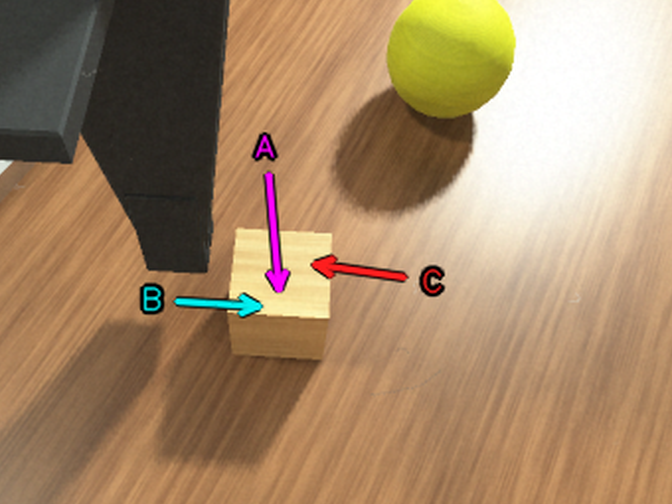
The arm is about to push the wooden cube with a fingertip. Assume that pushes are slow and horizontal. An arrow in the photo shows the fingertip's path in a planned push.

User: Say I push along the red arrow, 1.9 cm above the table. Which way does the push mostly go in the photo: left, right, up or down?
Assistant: left

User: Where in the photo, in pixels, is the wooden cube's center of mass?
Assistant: (280, 295)

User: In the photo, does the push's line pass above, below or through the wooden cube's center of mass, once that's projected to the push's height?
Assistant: Above it

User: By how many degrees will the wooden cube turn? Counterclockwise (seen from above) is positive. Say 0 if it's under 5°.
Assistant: 9
